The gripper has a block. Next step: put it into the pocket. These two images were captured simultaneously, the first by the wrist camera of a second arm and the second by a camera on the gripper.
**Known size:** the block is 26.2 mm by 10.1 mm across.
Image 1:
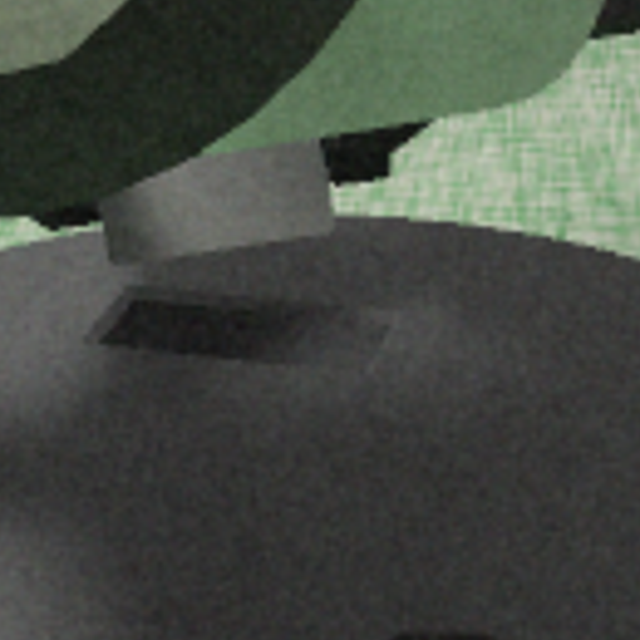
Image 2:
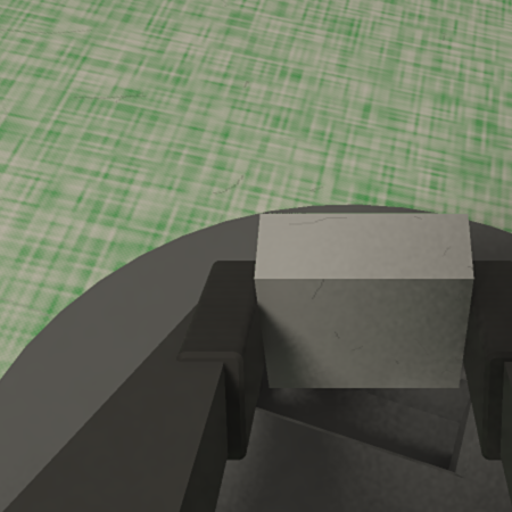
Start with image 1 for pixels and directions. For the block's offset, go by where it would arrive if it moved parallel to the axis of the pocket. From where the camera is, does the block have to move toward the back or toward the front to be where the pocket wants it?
back
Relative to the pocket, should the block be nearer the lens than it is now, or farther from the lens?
Farther
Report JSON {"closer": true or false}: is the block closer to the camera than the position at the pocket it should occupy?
{"closer": true}
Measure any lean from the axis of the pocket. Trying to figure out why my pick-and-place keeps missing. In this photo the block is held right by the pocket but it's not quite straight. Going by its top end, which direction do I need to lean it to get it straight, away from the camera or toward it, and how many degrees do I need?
Away from the camera, 5°
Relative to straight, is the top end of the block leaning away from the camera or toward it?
It leans 5 degrees toward the camera.
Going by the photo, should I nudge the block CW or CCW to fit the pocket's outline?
Nudge it 16° CW.
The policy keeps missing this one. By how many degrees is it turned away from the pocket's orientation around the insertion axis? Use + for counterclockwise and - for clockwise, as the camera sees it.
16°
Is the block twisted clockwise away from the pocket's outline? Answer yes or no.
No
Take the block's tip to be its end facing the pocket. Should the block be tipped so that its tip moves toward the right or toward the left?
Its tip should move toward the left.
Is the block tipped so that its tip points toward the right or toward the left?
Its tip points toward the right.
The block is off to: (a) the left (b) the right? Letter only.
a
